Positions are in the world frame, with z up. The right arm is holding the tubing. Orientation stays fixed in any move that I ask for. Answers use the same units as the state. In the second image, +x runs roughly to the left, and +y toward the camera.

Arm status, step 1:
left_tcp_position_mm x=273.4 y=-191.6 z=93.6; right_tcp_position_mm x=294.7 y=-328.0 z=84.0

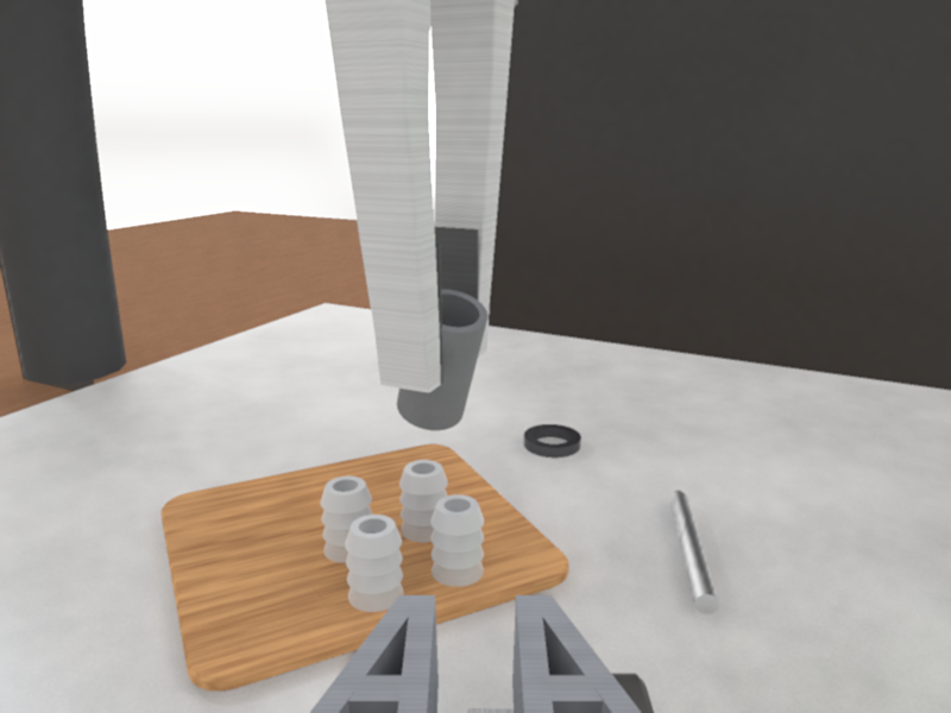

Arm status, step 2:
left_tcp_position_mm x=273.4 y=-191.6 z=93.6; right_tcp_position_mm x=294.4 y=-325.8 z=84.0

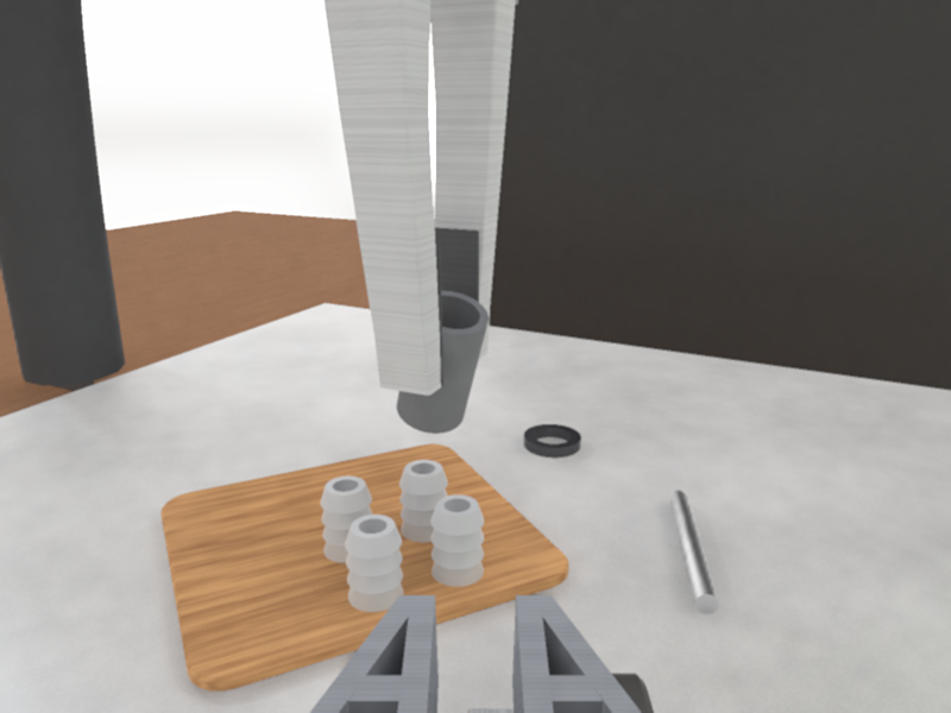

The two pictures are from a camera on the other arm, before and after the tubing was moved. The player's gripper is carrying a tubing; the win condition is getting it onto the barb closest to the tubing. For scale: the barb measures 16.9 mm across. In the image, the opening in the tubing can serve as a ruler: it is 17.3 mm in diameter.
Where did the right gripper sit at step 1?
x=294.7 y=-328.0 z=84.0
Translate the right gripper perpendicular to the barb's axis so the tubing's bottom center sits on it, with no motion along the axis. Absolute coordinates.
x=297.9 y=-330.9 z=84.0
